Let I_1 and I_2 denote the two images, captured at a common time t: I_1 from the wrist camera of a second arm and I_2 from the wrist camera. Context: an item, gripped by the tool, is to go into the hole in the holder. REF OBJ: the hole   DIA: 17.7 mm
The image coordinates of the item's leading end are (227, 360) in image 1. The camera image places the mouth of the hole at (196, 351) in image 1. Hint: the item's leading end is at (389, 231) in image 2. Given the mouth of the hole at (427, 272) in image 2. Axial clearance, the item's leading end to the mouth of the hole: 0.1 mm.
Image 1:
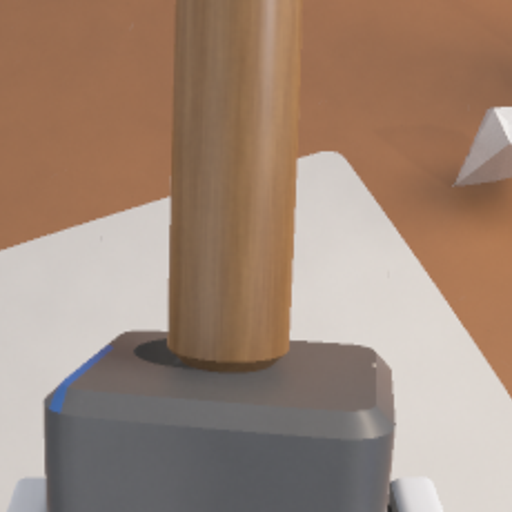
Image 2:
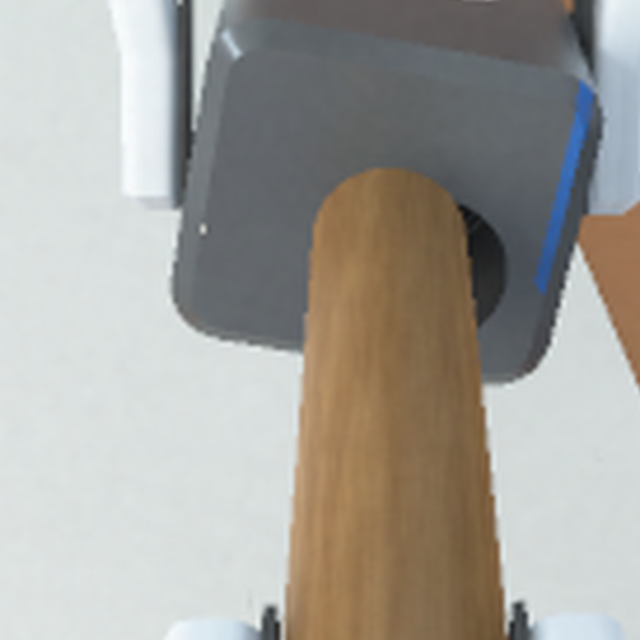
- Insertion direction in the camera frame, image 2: [0.05, -0.42, 0.91]
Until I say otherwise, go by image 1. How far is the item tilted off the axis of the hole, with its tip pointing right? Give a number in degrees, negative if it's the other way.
0
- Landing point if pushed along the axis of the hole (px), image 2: (389, 231)
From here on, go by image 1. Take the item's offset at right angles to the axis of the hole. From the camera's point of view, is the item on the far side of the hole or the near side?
The near side
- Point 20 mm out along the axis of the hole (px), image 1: (200, 209)
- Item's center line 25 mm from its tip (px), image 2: (390, 334)
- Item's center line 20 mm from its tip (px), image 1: (232, 212)
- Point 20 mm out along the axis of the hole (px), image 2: (432, 355)
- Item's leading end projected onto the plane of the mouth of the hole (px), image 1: (227, 361)
